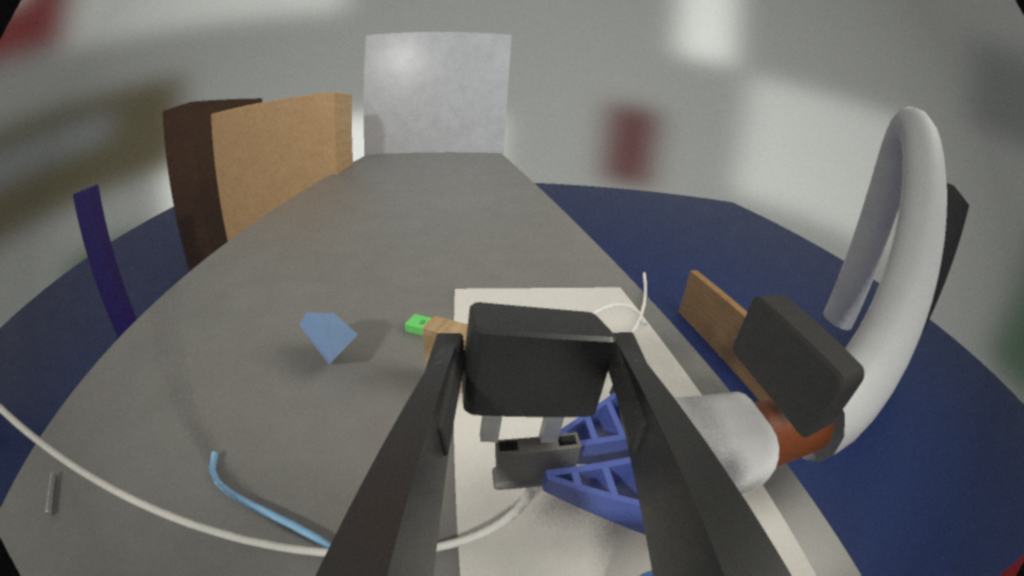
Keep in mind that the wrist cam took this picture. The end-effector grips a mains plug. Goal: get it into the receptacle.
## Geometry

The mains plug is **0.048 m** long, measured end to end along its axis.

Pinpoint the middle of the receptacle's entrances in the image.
[538, 443]
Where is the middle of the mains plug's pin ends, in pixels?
[518, 440]
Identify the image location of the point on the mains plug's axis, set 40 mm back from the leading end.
[538, 343]
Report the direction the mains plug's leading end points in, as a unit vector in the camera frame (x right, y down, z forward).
[-0.15, 0.95, 0.28]
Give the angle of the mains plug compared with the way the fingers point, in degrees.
100°
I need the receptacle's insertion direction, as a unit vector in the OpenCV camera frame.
[-0.03, 0.88, 0.47]
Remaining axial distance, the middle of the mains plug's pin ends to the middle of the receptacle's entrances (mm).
3 mm
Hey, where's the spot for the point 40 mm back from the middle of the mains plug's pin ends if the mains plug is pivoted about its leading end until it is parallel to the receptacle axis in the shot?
[522, 355]
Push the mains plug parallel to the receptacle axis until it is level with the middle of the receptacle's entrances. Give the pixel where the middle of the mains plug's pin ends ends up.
[518, 444]
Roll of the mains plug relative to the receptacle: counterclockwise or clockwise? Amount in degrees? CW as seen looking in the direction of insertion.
Counterclockwise, 1°
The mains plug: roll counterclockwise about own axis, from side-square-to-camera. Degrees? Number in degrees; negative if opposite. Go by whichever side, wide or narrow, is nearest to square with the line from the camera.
17
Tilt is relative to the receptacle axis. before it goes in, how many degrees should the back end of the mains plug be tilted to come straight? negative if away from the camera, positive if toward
+12°
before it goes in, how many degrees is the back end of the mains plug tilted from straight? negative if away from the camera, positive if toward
-12°
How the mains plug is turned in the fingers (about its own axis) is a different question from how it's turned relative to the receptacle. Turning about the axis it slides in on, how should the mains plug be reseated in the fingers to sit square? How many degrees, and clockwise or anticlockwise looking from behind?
9 degrees clockwise
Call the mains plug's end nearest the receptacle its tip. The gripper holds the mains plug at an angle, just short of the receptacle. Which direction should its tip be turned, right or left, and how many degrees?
Right, 6 degrees
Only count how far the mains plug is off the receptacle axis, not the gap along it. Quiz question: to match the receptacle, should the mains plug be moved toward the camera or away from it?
Away from it
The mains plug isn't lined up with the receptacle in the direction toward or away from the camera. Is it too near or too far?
Too near
